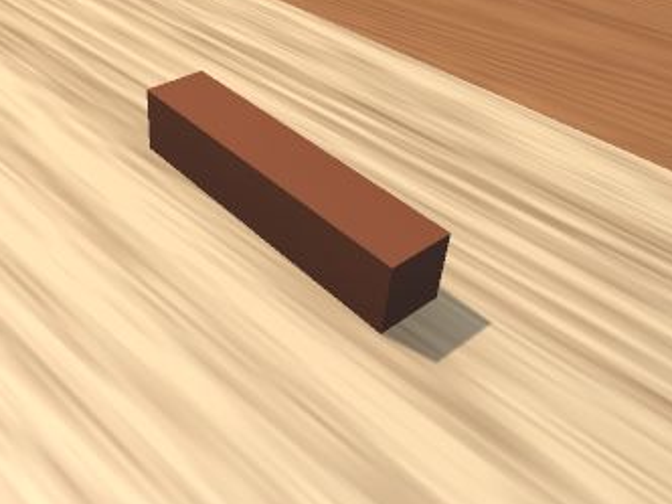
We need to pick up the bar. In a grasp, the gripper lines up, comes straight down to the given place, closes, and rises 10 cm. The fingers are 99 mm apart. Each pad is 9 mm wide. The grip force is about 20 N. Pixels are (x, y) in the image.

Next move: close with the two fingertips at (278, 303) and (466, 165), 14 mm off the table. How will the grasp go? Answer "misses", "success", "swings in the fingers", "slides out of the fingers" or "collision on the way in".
success
